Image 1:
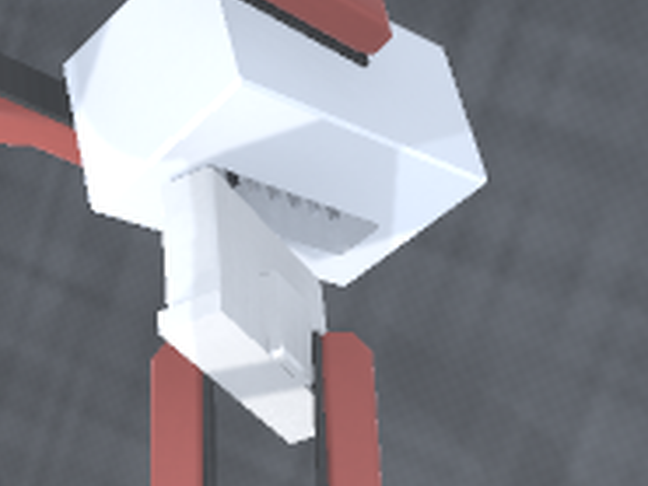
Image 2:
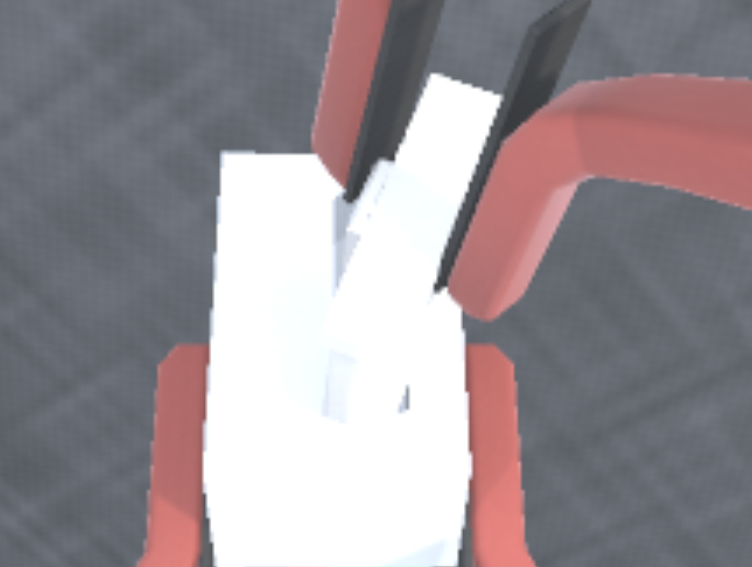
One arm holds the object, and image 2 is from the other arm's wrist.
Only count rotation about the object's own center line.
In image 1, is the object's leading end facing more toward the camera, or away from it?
away
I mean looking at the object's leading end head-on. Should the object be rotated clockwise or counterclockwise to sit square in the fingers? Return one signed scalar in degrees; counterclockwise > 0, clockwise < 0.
27.4
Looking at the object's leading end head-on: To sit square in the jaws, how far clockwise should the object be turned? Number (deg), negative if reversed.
-27.4
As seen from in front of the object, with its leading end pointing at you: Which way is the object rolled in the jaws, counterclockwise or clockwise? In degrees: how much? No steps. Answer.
27.4 degrees clockwise
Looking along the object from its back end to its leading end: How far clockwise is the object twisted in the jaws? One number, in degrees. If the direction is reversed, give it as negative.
-27.4
